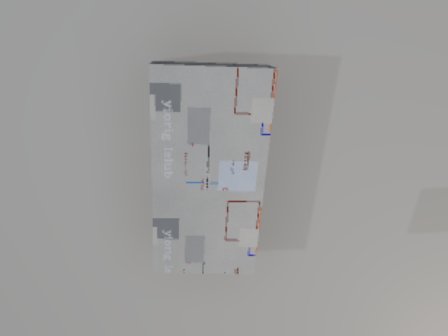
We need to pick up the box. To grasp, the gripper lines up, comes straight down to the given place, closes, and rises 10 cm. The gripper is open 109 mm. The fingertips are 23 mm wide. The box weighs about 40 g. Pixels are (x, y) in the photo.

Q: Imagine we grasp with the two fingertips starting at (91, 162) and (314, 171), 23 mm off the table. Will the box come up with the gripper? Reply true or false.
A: true
